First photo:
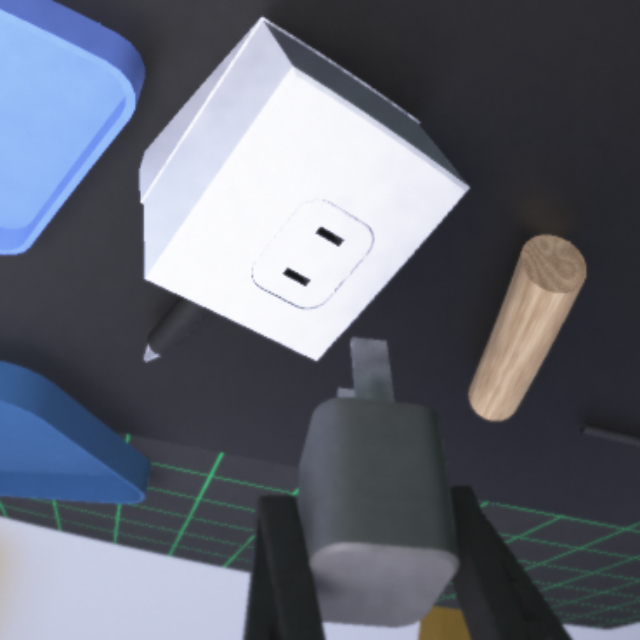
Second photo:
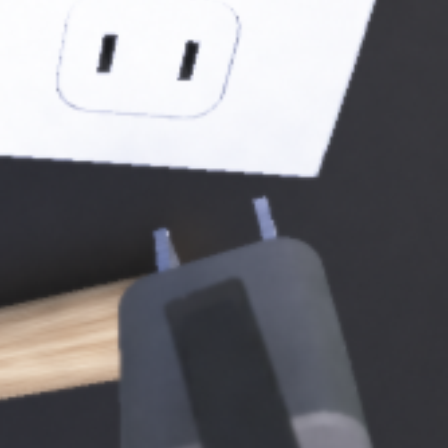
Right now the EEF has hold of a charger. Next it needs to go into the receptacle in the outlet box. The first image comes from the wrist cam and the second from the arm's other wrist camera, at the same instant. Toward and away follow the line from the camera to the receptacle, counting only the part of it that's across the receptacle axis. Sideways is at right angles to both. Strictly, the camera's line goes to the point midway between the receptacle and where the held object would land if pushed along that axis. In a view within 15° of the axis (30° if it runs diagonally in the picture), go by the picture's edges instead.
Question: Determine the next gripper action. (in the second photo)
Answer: Swing the charger's tail end 4° right and 9° to the far side, pivoting on its leading end. Roll it 29° clockwise, as seen from its tail end. Move the charger 2.1 mm left and 0.9 mm to the near side. Then slide it straight in.
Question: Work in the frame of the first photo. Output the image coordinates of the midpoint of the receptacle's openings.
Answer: (313, 257)
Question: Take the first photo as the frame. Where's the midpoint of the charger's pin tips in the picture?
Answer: (360, 366)
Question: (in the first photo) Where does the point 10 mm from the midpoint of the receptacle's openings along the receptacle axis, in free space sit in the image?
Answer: (322, 282)
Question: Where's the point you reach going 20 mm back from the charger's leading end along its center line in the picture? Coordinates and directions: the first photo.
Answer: (367, 451)
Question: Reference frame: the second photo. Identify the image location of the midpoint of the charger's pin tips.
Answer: (216, 232)
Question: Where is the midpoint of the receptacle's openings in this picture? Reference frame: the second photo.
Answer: (148, 57)
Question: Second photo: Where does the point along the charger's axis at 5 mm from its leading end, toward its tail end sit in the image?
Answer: (220, 256)
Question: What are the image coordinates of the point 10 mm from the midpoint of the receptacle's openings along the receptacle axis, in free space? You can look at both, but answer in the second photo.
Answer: (159, 94)
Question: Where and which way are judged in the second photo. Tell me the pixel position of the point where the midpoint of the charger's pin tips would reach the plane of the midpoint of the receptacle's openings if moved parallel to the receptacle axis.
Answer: (162, 58)
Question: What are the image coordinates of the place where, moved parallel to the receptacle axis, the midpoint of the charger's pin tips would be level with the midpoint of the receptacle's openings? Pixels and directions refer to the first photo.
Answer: (318, 249)
